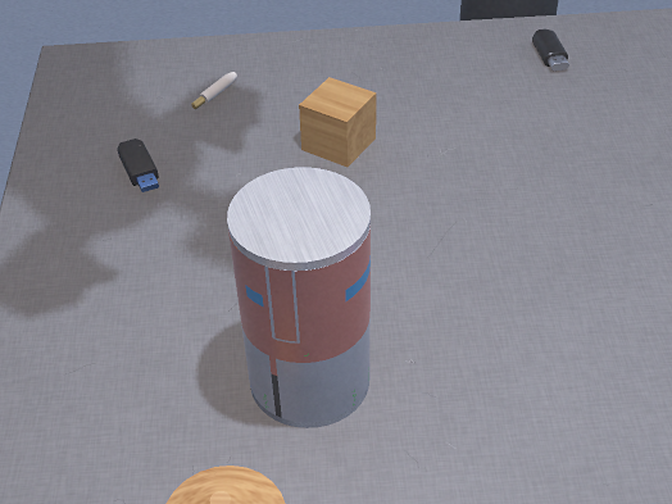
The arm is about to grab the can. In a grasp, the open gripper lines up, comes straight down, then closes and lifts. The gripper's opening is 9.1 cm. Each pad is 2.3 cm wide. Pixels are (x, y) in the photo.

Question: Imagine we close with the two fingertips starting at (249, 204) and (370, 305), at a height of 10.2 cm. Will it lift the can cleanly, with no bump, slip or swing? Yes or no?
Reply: Yes
